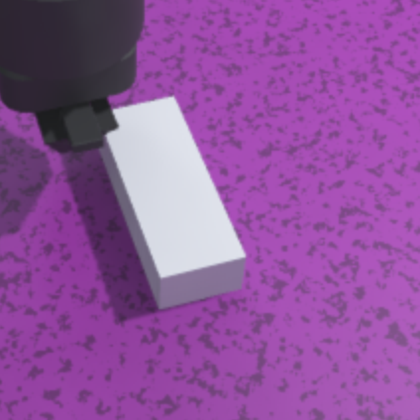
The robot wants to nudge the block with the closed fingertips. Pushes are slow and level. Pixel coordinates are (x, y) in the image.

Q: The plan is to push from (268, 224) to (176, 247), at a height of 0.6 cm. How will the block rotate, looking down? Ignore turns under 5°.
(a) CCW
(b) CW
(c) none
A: b
